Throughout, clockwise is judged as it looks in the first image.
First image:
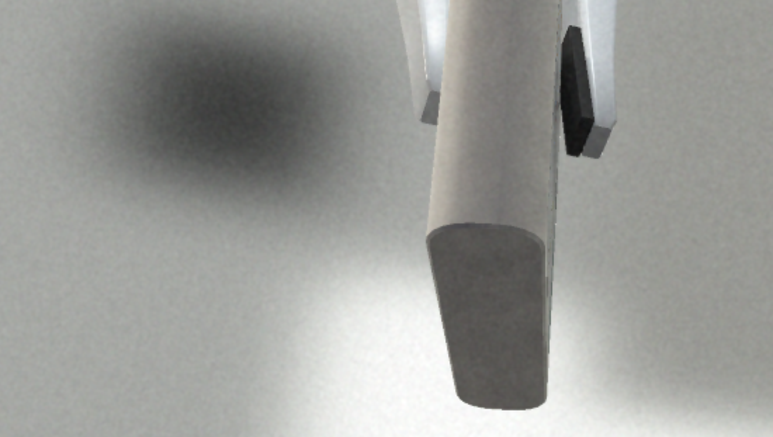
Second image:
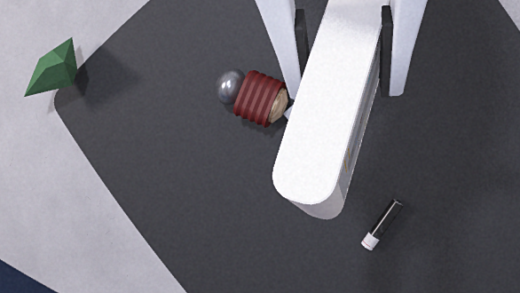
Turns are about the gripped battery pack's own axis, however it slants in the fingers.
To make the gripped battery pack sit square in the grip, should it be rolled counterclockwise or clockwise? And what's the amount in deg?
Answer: Clockwise, 18°
